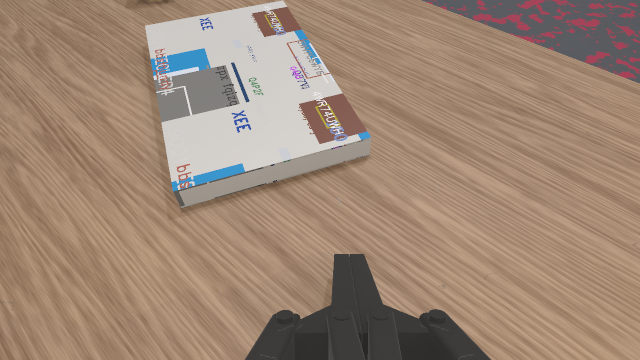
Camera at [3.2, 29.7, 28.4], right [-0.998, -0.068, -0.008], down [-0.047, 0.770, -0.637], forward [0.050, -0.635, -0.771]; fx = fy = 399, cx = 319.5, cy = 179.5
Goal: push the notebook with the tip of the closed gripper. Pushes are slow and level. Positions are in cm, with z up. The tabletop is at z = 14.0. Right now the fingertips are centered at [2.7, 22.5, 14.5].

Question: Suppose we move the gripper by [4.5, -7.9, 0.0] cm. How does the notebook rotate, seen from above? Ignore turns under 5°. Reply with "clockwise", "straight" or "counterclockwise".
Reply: straight

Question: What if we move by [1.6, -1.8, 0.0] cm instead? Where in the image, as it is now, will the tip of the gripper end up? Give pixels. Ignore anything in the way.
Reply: [311, 224]

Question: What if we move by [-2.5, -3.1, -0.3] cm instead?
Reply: [409, 208]

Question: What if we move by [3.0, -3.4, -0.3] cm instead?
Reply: [281, 195]

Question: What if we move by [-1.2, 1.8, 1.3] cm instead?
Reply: [386, 300]

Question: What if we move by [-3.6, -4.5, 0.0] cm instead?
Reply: [432, 180]
